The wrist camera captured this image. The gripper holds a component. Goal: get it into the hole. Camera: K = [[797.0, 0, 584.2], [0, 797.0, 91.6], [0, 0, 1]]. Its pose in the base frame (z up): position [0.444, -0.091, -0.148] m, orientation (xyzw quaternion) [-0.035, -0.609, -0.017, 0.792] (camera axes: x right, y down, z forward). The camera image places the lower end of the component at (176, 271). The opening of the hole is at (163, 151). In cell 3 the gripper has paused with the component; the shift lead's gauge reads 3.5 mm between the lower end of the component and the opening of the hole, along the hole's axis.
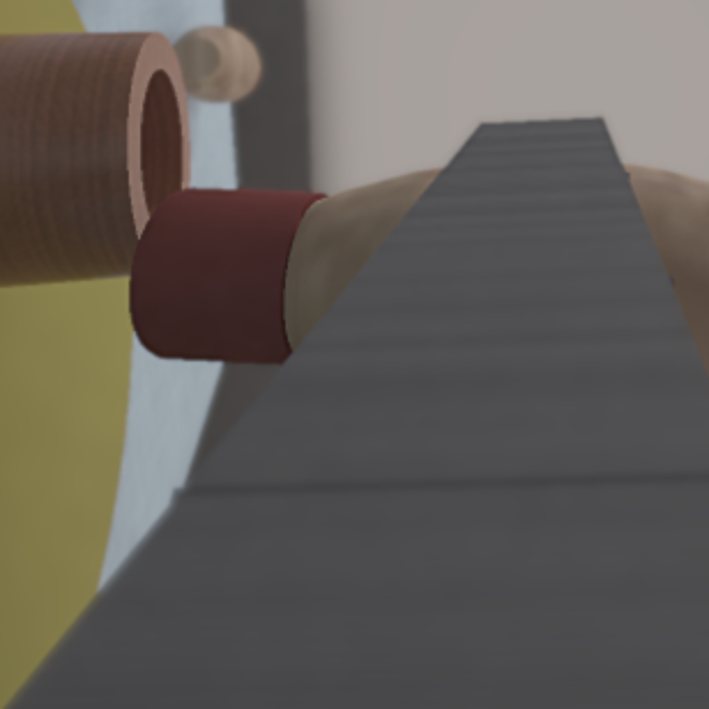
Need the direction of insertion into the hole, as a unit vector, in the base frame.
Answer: [0.00, 0.00, -1.00]
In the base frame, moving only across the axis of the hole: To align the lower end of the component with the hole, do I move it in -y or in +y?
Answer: -y
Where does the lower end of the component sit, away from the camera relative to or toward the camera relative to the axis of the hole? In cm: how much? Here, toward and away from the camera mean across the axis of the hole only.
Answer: toward, 1.11 cm
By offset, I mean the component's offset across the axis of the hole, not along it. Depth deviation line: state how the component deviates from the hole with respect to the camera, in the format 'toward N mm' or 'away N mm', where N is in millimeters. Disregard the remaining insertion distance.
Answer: toward 11.1 mm
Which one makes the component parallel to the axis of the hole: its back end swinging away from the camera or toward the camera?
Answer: away
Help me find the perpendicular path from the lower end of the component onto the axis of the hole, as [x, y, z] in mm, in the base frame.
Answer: [-13.0, -9.1, 0.0]
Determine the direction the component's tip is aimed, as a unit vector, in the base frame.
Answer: [-0.28, -0.05, -0.96]
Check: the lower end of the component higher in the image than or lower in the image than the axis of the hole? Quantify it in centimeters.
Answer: lower, 1.14 cm
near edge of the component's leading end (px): (129, 278)
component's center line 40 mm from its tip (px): (623, 291)
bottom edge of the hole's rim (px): (164, 235)
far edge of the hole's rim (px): (183, 155)
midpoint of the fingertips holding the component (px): (560, 213)
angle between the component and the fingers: 87°
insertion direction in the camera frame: [-0.97, 0.03, -0.26]
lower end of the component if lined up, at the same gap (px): (200, 149)
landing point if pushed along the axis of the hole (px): (132, 274)
